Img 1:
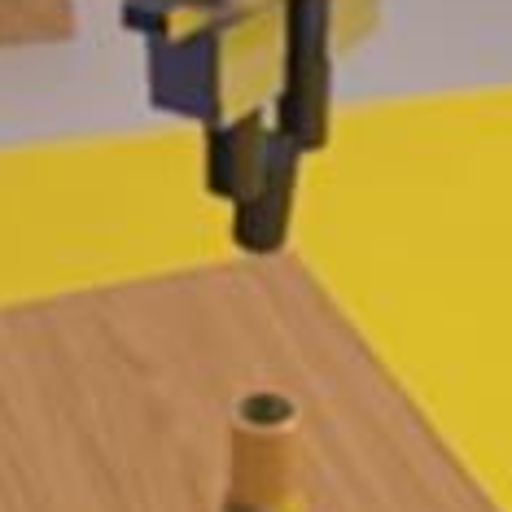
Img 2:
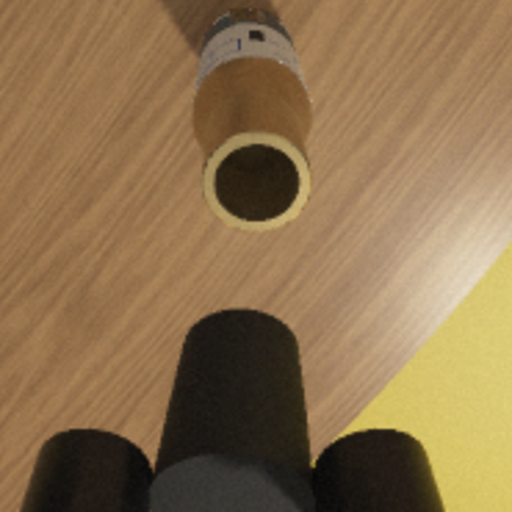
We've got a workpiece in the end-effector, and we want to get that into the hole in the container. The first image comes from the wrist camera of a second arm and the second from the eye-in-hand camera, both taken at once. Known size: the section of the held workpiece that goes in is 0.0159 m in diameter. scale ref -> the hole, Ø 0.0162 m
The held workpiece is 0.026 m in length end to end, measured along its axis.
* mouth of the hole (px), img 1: (264, 409)
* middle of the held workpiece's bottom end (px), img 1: (259, 237)
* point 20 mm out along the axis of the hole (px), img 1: (265, 352)
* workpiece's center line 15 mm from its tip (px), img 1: (263, 186)
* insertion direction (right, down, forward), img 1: [0.03, 0.73, 0.68]
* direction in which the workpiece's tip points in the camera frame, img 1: [-0.03, 0.66, 0.75]
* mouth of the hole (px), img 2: (256, 183)
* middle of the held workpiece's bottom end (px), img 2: (240, 351)
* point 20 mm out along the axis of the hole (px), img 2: (260, 228)
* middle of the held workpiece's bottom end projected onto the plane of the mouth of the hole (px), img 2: (238, 183)
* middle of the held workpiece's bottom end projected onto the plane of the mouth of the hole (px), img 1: (257, 415)

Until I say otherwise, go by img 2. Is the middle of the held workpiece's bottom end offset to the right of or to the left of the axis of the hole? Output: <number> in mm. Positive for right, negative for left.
-3.5

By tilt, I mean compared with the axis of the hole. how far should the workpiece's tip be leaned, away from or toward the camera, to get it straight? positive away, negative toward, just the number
+7°

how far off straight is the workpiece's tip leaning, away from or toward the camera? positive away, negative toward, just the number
-7°

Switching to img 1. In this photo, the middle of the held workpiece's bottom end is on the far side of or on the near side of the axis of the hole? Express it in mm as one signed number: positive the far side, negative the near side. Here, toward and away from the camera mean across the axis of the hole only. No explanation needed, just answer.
-2.9
